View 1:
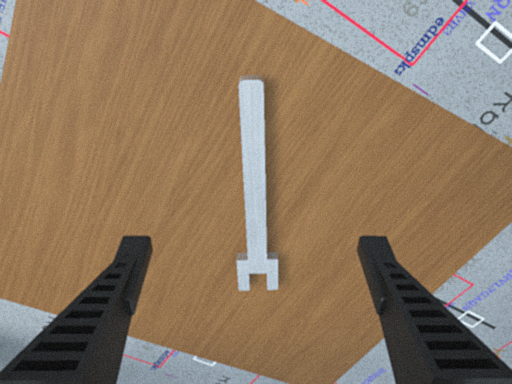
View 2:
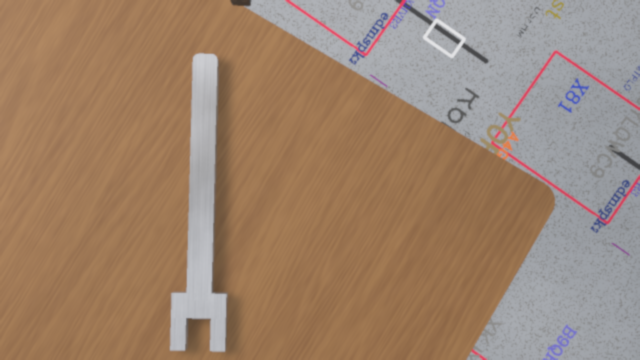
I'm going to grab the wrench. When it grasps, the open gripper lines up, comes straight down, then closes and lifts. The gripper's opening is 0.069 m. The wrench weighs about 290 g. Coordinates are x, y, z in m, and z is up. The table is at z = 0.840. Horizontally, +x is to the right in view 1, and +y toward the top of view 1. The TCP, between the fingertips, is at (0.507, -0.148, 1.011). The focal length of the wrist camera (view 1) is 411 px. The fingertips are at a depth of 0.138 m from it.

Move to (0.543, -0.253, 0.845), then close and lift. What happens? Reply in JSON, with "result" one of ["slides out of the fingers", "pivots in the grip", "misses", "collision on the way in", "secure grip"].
{"result": "collision on the way in"}

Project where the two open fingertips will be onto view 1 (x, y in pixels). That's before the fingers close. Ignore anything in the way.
(256, 206) and (340, 206)

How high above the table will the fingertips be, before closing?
0.005 m

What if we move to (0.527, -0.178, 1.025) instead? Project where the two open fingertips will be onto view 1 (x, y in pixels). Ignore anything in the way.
(216, 336) and (413, 336)

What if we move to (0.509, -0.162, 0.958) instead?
(184, 191) and (333, 192)

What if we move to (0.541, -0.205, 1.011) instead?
(255, 347) and (420, 347)

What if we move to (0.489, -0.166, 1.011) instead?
(110, 282) and (302, 282)
